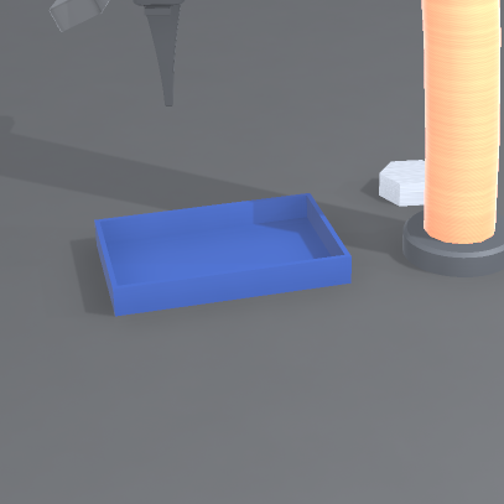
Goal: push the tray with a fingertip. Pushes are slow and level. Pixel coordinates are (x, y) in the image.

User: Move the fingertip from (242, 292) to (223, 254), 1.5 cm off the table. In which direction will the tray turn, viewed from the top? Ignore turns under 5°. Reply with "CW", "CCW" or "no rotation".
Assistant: no rotation
